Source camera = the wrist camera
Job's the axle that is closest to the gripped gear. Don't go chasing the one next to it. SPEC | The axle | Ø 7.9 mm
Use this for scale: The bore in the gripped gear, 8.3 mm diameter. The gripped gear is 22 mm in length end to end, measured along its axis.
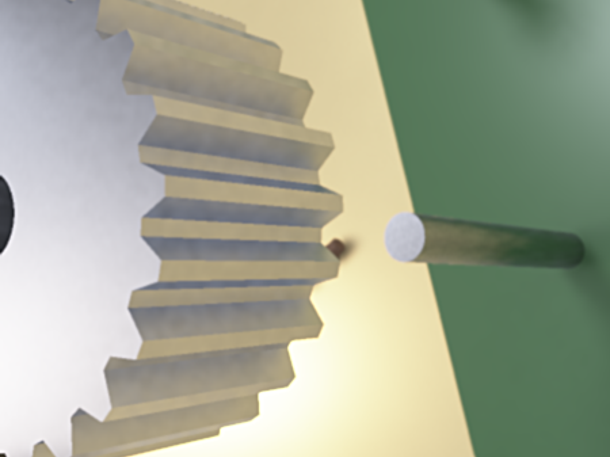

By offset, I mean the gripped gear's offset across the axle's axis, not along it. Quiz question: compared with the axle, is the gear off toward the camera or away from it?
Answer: Toward it

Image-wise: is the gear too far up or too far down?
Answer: Too far down

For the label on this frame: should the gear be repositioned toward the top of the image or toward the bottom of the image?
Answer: Top

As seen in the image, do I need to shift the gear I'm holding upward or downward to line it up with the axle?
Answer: upward

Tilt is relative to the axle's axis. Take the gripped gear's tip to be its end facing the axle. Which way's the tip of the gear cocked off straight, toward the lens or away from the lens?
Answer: Away

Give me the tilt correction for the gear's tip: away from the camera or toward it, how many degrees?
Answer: Toward the camera, 2°
